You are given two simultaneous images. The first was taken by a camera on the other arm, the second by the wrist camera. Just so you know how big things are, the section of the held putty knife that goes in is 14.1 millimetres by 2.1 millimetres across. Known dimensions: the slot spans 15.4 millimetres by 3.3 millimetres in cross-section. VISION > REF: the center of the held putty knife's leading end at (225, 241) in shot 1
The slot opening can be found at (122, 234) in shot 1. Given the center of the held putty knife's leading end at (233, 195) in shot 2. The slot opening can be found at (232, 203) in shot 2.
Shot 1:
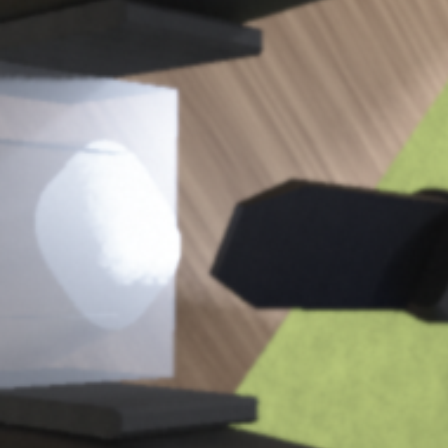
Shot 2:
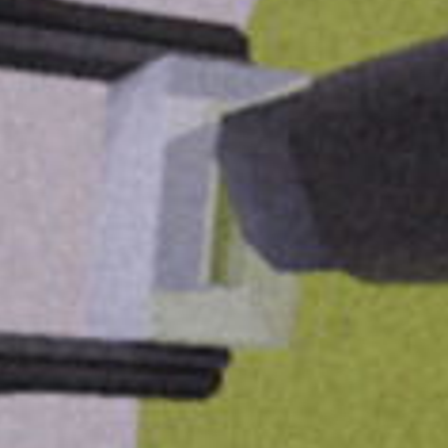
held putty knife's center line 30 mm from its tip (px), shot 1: (389, 252)
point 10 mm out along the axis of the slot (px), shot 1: (191, 237)
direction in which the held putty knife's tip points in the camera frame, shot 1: [-0.75, -0.02, -0.66]
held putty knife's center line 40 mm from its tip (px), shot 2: (396, 167)
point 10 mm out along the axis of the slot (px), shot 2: (263, 196)
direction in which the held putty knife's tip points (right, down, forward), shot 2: [-0.49, 0.05, 0.87]
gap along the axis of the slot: 12 mm
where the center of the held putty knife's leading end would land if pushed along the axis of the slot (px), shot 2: (198, 203)
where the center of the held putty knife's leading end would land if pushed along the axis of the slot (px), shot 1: (146, 237)

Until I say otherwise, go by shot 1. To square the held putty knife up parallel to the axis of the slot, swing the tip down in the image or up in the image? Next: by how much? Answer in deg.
down, 1°

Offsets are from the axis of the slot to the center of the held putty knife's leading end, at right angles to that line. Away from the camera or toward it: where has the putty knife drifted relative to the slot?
Toward it

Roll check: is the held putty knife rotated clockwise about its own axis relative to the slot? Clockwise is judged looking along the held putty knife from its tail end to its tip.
no

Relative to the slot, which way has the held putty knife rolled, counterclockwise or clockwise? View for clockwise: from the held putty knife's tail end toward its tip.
counterclockwise

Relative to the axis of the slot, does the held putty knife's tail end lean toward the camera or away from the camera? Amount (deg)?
away, 1°
